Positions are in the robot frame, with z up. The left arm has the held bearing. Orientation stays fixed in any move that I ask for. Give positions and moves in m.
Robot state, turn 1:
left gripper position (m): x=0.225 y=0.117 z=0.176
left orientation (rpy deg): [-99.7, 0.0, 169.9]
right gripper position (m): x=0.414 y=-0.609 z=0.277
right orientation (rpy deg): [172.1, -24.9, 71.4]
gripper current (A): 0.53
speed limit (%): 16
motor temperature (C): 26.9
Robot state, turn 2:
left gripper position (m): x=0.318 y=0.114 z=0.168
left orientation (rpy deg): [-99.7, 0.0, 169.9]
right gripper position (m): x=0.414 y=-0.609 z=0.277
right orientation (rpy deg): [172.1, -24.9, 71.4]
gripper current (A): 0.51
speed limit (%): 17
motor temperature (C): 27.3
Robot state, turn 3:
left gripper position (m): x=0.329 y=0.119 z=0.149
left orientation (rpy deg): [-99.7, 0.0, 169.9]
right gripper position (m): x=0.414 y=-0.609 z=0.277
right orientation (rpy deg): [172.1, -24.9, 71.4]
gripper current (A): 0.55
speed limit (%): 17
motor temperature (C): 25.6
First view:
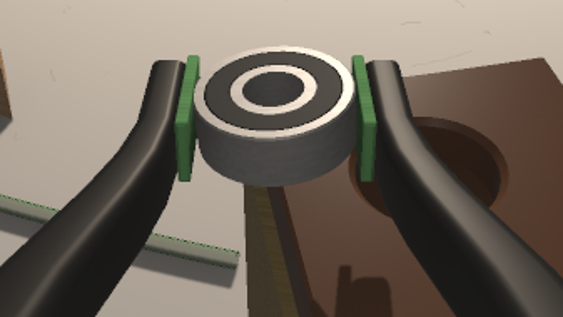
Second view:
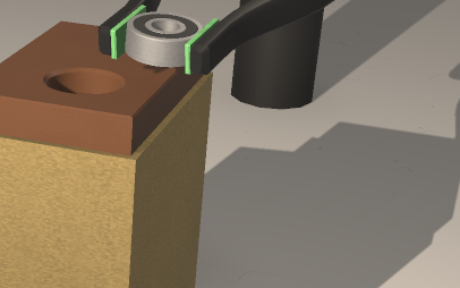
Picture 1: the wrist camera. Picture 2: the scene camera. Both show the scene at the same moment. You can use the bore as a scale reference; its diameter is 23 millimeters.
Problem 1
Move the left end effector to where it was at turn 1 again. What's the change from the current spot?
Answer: x=-0.104 y=-0.002 z=0.027

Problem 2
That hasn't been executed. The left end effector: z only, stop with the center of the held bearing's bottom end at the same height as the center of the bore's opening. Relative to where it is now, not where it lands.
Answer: x=0.000 y=0.000 z=-0.012
